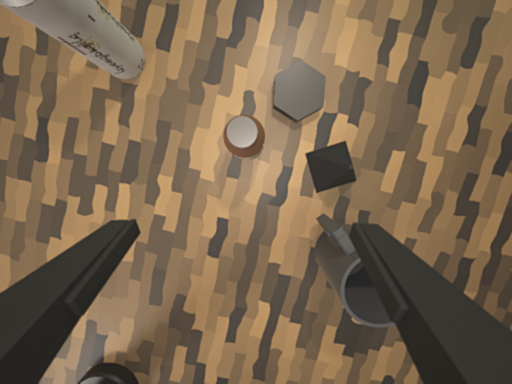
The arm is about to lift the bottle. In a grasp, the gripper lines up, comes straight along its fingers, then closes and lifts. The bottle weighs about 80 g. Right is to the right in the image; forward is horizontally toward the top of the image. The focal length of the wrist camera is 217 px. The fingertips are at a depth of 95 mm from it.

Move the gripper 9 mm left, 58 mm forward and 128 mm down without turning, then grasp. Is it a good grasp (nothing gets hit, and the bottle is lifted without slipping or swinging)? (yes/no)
yes

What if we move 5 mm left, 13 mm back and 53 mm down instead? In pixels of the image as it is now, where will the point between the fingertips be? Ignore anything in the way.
(242, 225)

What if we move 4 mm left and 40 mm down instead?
(241, 209)

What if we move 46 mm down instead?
(248, 207)

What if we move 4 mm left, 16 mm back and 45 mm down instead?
(242, 232)

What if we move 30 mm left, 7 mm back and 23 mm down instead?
(191, 228)

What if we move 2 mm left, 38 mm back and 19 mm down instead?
(243, 286)

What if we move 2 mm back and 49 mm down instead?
(249, 209)
